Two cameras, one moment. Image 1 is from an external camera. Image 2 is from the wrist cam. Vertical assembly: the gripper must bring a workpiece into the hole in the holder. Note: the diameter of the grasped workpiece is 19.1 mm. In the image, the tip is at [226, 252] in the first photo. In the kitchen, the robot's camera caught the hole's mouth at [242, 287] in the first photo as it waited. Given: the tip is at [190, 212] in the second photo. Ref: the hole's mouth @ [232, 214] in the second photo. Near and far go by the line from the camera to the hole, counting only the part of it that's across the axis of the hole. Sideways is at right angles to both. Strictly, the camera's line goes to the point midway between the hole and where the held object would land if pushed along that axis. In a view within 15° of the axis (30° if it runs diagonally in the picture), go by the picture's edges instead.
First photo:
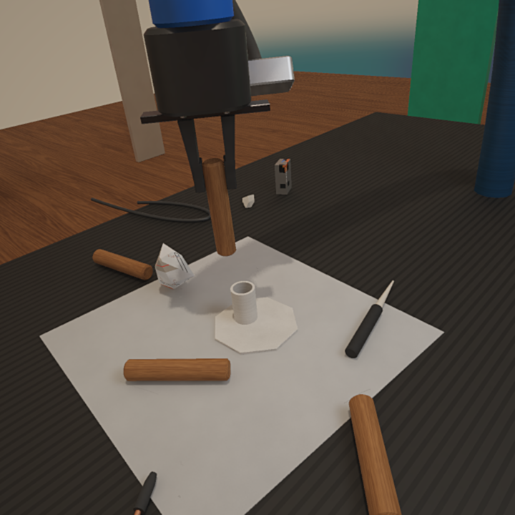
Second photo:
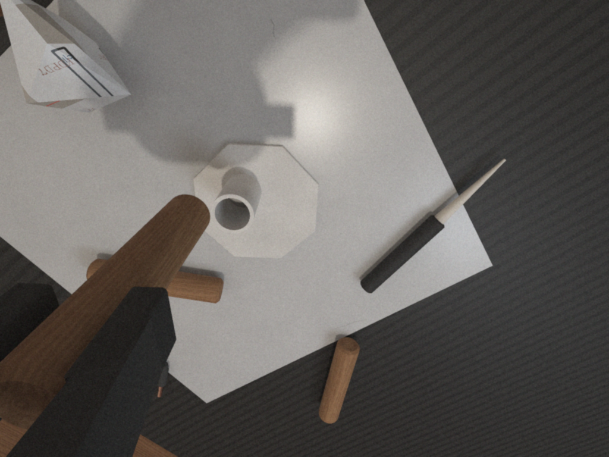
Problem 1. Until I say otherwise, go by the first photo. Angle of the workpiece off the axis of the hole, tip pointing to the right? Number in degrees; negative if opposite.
1
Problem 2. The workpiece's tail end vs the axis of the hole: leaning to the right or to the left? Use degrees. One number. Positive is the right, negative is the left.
-1
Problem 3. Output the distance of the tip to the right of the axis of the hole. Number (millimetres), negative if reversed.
-11.0
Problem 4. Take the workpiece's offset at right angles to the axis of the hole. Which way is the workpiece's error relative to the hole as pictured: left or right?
Left
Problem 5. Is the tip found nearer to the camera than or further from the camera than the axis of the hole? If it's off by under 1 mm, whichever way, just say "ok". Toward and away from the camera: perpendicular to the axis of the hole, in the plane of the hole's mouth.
Further
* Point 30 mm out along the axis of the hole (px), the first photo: [239, 262]
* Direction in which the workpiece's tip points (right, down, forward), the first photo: [0.10, 0.85, 0.51]
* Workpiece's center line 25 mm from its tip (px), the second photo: [168, 239]
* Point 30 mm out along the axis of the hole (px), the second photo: [220, 240]
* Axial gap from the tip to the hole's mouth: 33.3 mm
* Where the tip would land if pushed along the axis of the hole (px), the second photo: [209, 187]
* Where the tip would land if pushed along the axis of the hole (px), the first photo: [230, 280]
